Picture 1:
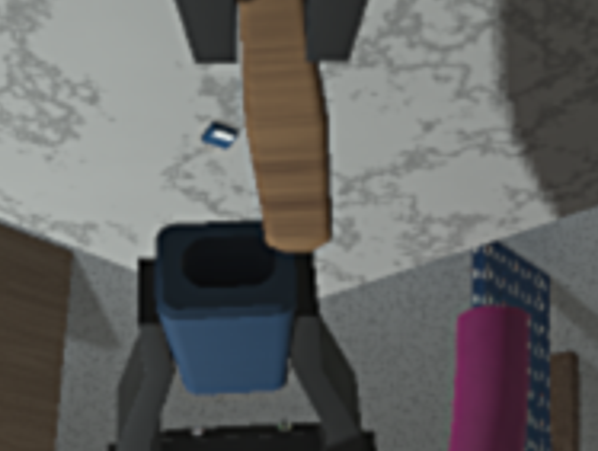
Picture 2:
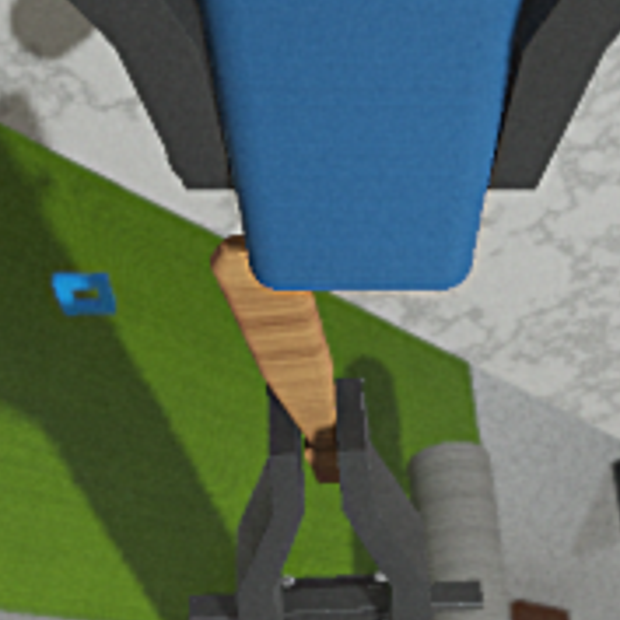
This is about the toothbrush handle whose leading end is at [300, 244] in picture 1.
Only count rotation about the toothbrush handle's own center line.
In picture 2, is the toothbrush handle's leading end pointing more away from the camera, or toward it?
toward
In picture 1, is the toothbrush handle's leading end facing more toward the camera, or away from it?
away
